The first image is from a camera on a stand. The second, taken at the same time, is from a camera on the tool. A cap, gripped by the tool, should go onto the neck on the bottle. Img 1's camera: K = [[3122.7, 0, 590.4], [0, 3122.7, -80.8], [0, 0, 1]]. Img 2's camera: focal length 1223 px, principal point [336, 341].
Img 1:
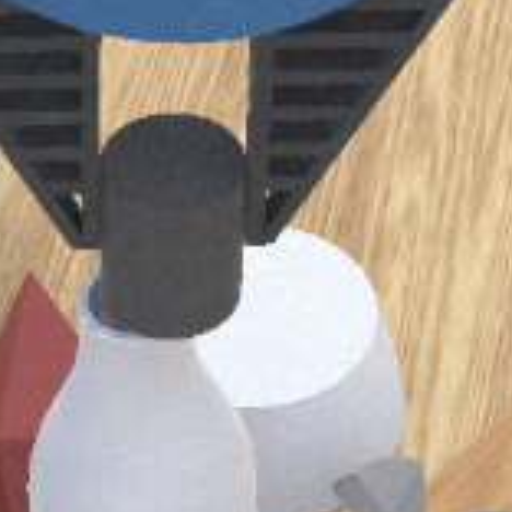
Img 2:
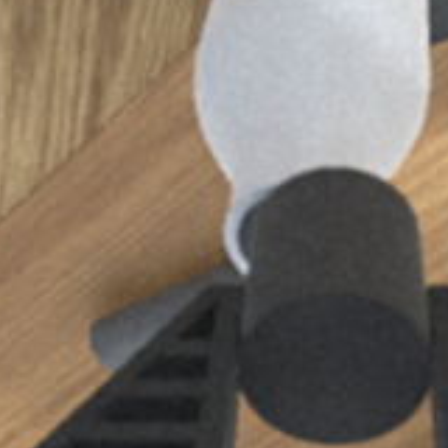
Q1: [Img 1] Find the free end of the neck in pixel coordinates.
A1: [134, 298]

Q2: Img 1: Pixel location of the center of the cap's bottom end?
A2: [170, 289]

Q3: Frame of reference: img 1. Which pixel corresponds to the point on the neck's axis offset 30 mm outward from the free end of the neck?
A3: [128, 173]

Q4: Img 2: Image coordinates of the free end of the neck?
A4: [292, 240]

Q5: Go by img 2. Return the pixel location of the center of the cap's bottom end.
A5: [335, 239]

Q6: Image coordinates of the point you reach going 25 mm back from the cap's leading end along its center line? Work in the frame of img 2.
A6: [335, 347]

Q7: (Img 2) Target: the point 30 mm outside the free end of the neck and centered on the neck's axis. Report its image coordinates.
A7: [275, 377]

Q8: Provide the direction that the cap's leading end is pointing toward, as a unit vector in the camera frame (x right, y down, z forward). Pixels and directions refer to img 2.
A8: [0.00, -0.61, 0.79]

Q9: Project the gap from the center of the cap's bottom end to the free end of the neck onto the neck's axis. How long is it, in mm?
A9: 0.7 mm

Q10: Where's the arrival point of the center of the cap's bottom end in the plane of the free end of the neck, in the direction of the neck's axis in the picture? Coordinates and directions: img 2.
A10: [335, 236]

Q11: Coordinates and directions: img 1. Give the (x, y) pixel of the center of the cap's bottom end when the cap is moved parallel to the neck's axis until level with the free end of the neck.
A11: [170, 292]

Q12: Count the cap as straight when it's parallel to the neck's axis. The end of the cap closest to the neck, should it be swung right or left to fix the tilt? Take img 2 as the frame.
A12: It should be swung right.

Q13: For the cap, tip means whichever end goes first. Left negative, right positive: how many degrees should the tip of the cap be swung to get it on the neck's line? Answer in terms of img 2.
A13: 2°

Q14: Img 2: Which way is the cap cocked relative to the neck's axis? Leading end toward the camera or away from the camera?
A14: Away

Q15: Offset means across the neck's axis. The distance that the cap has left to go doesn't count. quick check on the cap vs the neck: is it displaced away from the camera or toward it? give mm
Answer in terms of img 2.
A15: toward the camera, 1.3 mm
